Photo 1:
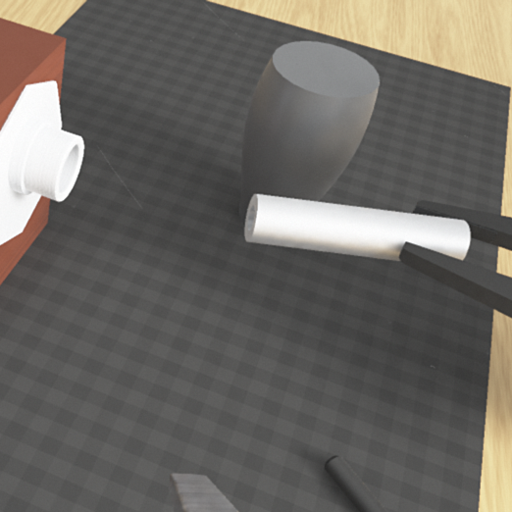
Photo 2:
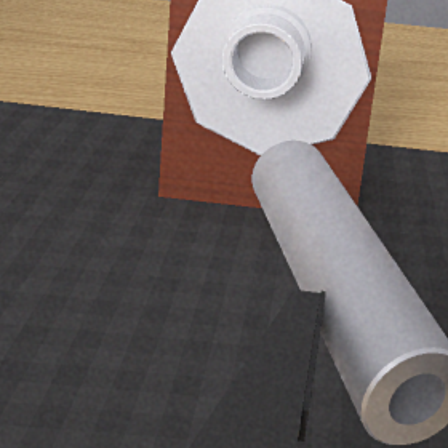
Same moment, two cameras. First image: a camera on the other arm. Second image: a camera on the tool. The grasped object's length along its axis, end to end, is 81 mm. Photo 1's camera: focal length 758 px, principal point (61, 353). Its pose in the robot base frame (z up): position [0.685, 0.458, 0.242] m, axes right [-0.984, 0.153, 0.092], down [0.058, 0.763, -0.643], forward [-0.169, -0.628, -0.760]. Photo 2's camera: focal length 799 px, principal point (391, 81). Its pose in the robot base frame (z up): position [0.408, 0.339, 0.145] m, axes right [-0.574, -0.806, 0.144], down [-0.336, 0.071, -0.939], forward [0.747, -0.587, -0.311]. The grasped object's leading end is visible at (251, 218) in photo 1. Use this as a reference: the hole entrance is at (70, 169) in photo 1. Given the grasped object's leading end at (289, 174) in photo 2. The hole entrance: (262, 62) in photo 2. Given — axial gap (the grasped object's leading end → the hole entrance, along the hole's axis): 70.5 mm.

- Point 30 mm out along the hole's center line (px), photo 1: (142, 195)
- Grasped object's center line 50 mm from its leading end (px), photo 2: (355, 289)
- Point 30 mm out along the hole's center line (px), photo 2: (249, 93)
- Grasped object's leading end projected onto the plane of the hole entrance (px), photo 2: (307, 82)
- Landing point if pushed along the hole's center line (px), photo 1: (84, 159)

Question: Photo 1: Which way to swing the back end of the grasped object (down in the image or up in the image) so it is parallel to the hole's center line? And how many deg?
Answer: Down, 12 degrees

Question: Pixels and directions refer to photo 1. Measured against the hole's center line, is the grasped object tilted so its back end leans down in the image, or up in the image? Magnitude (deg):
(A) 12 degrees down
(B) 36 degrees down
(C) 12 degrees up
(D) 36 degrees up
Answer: C

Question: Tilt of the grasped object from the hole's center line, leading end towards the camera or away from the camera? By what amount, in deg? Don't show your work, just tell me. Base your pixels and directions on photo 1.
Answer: Towards, 15 degrees

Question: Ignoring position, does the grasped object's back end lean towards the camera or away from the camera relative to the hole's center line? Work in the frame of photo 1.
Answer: Away

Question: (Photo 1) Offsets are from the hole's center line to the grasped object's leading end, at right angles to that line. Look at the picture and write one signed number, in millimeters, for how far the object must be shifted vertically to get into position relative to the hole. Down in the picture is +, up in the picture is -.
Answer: +6 mm

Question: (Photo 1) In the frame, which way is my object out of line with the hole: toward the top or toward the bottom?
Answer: top

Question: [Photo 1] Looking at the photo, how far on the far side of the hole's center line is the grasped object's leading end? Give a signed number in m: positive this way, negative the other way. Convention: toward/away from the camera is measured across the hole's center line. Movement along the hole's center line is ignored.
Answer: +0.015

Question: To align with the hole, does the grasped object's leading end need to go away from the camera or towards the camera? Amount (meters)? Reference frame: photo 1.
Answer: Towards, 0.015 m

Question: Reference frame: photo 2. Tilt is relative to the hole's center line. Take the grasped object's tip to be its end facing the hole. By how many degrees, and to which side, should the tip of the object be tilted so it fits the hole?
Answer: 19° to the right
